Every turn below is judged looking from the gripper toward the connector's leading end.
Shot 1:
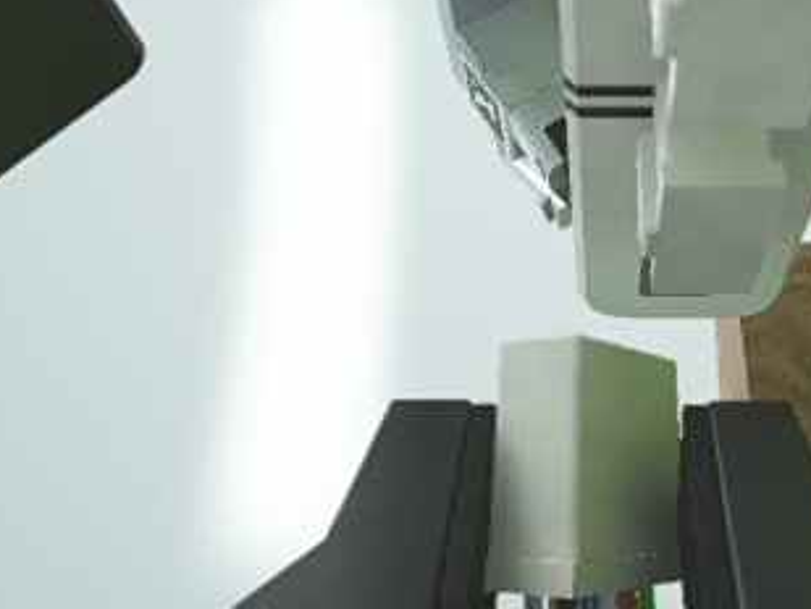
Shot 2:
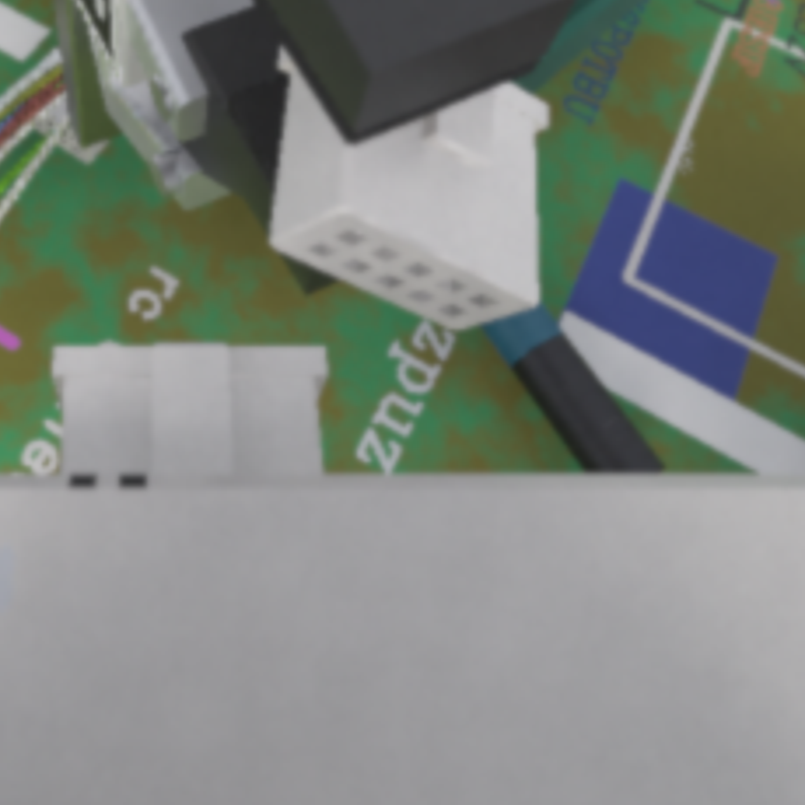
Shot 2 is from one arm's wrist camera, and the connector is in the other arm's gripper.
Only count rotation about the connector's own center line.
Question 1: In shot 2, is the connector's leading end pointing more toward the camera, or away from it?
Toward

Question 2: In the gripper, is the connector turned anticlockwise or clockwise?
Anticlockwise
